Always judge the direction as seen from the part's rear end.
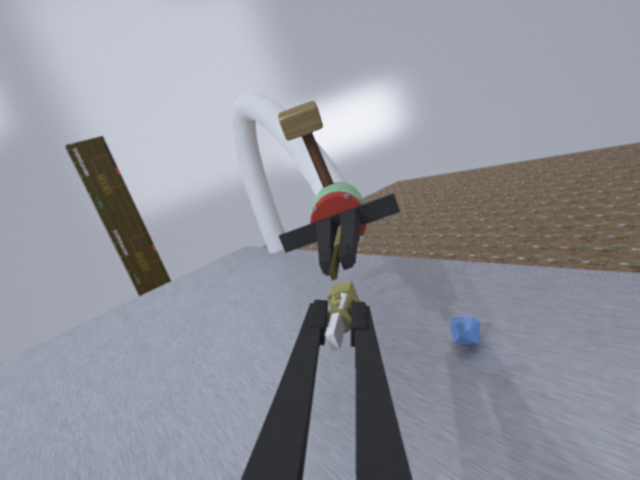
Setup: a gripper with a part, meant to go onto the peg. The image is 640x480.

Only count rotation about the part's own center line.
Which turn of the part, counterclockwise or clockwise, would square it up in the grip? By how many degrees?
clockwise, 22°

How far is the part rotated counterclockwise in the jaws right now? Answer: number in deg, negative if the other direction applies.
+22
